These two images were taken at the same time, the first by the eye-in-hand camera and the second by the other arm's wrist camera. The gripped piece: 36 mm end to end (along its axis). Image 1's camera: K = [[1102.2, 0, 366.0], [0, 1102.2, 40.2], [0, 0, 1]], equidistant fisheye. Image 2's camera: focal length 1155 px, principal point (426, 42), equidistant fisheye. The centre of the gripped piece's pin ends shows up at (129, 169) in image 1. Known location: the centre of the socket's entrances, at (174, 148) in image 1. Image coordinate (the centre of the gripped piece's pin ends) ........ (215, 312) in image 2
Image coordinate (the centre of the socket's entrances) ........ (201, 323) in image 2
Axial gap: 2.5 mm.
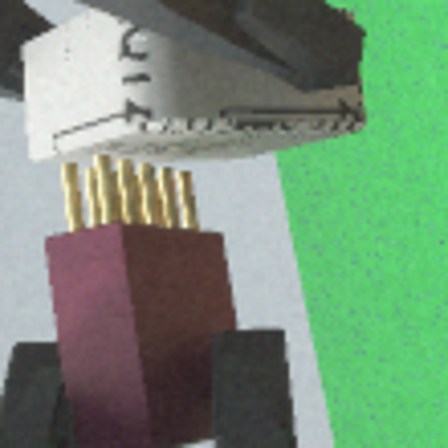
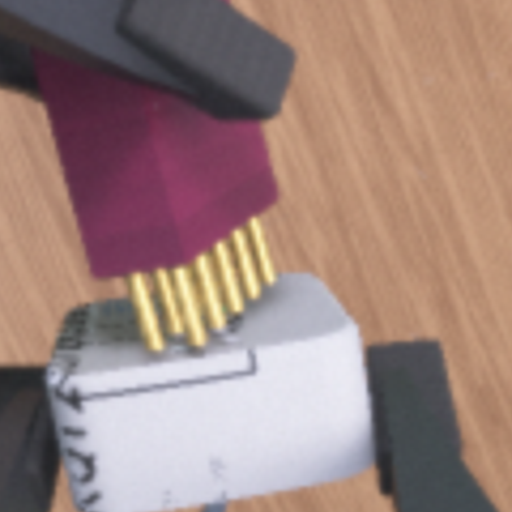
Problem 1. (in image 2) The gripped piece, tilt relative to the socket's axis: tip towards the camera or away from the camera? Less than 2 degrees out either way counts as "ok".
ok
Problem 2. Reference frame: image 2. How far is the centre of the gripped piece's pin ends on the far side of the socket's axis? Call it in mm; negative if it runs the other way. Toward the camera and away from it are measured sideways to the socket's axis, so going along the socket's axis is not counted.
-6.3
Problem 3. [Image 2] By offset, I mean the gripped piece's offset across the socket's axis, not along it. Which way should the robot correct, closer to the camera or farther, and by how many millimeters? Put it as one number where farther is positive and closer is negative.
+6.3 mm
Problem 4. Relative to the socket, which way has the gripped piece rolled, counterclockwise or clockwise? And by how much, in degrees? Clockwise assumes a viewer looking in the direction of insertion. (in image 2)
clockwise, 28 degrees
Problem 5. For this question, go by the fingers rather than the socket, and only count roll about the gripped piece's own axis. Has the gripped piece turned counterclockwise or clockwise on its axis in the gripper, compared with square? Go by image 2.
counterclockwise
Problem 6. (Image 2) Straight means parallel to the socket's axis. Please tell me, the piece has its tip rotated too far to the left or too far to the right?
Too far to the right.
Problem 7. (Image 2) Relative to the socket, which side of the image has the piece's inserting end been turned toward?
Right
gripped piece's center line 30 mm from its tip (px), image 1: (163, 397)
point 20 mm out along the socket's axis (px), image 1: (188, 298)
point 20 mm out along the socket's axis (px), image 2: (175, 154)
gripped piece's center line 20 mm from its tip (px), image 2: (166, 139)
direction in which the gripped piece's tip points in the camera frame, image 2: [0.24, 0.97, 0.06]
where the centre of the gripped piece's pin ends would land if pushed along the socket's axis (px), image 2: (218, 334)
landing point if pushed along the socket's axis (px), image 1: (127, 150)
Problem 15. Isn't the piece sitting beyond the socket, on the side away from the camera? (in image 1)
No
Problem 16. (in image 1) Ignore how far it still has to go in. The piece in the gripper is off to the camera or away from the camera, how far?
To the camera, 2.0 mm.
